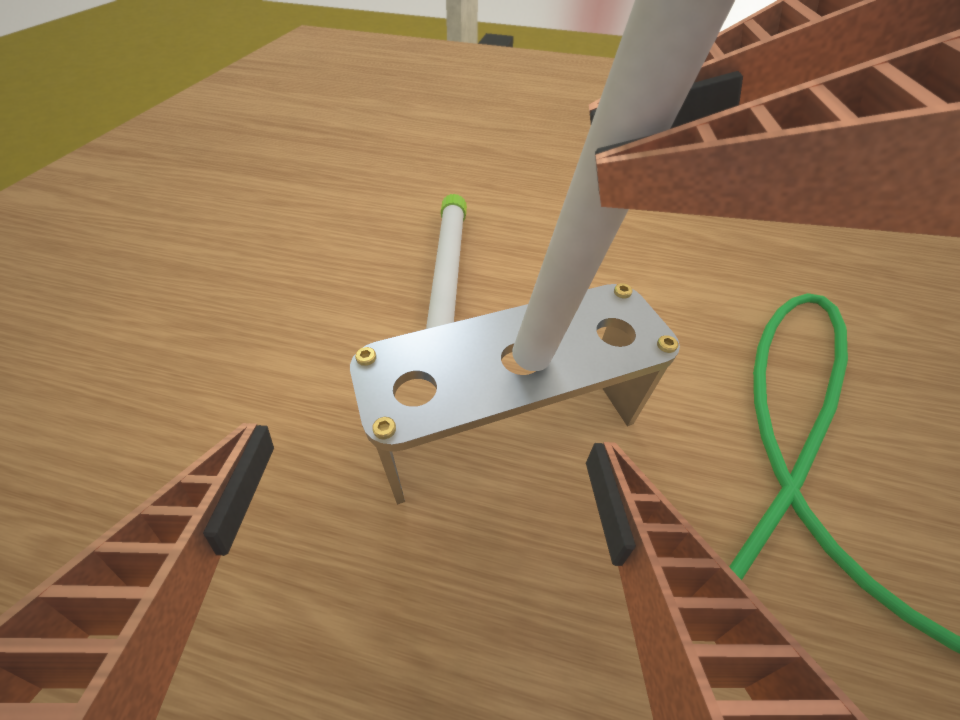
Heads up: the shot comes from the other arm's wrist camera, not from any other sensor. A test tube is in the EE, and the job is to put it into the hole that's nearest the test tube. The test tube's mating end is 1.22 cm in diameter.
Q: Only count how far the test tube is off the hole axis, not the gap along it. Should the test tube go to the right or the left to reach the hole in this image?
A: The left
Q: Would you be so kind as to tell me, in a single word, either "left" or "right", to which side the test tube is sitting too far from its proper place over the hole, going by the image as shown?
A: right
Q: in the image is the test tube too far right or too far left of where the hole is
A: too far right
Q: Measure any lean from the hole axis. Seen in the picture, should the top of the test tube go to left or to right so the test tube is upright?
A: left
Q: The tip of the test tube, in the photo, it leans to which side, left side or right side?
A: left
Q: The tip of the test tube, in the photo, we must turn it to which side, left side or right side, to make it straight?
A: right
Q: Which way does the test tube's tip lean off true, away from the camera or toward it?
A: Away
